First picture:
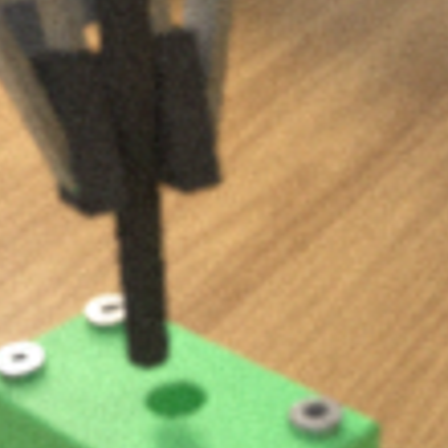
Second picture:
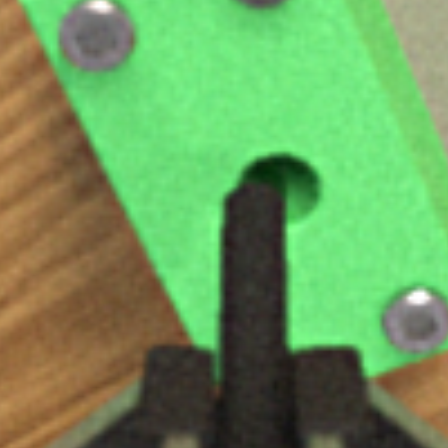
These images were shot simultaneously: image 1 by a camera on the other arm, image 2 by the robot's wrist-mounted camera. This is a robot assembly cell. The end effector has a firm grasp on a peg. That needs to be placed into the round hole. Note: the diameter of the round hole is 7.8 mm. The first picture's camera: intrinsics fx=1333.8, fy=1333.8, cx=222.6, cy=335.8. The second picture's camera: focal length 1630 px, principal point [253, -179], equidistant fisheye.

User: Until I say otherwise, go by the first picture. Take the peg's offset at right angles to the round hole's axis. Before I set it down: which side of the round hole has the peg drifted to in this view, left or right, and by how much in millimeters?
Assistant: Left, 3 millimeters
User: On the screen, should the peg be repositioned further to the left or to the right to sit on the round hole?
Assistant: It should be repositioned further to the right.
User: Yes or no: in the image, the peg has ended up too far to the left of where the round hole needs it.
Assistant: Yes
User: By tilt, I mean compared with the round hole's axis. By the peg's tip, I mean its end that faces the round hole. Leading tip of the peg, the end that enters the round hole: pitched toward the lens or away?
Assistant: Away
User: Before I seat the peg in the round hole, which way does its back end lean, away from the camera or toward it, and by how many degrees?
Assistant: Toward the camera, by 9 degrees.
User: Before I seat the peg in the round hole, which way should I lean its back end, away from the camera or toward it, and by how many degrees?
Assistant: Away from the camera, by 9 degrees.
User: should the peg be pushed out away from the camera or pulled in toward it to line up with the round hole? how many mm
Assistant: pulled in toward the camera, 1 mm
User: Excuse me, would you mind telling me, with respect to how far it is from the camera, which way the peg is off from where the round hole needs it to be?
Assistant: Too far from the camera
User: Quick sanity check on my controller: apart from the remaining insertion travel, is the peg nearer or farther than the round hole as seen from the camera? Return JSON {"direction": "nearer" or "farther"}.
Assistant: {"direction": "farther"}
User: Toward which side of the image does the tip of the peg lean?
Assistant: Left
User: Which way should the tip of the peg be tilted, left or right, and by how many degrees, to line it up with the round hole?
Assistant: Right, 3 degrees
